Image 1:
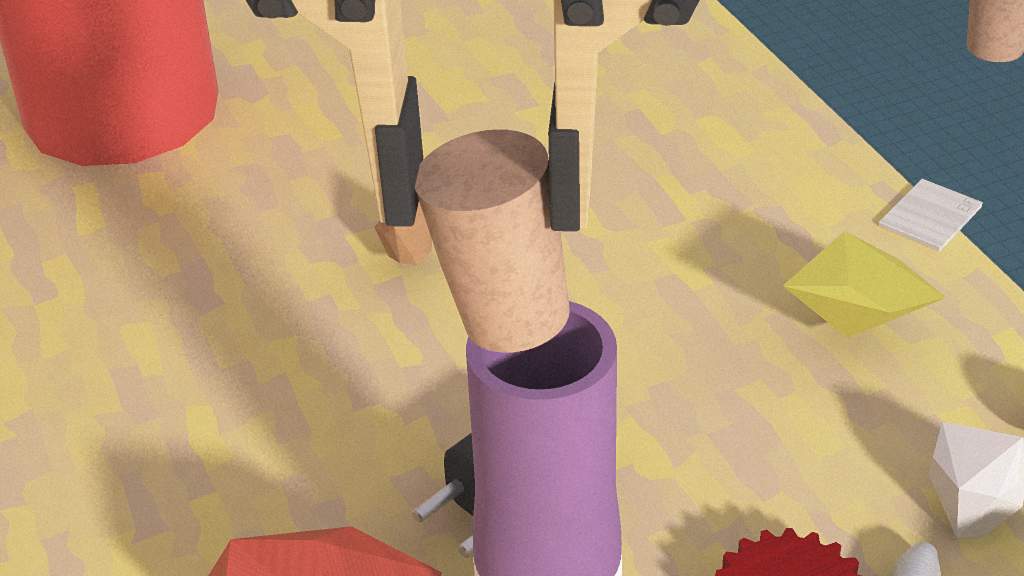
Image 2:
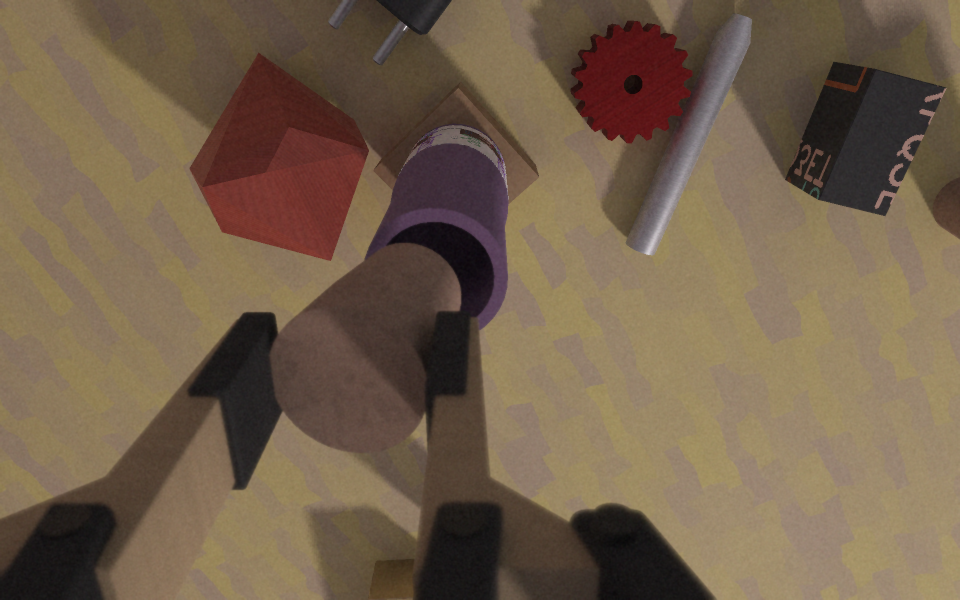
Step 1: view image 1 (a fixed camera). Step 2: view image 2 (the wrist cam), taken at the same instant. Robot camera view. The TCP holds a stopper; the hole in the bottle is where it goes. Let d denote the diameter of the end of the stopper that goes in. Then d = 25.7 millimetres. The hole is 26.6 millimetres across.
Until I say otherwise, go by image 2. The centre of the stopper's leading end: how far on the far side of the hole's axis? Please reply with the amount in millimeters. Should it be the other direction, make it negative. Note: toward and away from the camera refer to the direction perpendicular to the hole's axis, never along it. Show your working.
Image 2: leading end at (409, 293), hole at (435, 278)
Image 1: leading end at (517, 316), hole at (541, 346)
Let g be the gap along the axis, d the offset away from image 2's camera, and s the offset to the right in image 2
s ≈ -4.8 mm
In image 2 it looks 4.2 mm out along the axis: 0.37 g + 0.93 d + 0.04 s = 4.2
In image 1 it looks 6.6 mm out along the axis: 0.74 g - 0.63 d - 0.24 s = 6.6
Solving: g = 8.5 mm, d = 1.3 mm
Final answer: +1.3
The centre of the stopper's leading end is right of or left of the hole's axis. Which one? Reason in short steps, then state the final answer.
Leading end at (409, 293), hole at (435, 278)
Gap along the axis ≈ 8.5 mm
Pushed straight in, it lands at (413, 278)
Its miss has a component of 21.3 px left
Scale that way ≈ 4.46 px/mm
Offset = 21.3 / 4.46 = 4.8 mm
Final answer: left
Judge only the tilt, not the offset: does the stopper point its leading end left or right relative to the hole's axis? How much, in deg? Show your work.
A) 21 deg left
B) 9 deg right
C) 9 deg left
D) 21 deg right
Leading end at (409, 293)
30 mm back along its center line: (364, 357)
If it were straight, that would be at (391, 359)
The difference has a component of 26.2 px left
At about 5.76 px/mm, that's 26.2 / 5.76 = 4.5 mm
Its back end leans asin(4.5 / 30) = 9° that way, so its leading end points right
Final answer: B
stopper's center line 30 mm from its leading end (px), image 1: (489, 204)
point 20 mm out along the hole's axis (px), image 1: (539, 275)
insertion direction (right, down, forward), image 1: [0.03, 0.76, 0.65]
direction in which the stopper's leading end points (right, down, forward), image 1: [0.19, 0.76, 0.62]
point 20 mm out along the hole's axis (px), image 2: (428, 315)
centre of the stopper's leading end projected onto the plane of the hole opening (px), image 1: (518, 346)
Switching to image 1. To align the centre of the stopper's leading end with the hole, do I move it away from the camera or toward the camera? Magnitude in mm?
toward, 0.5 mm
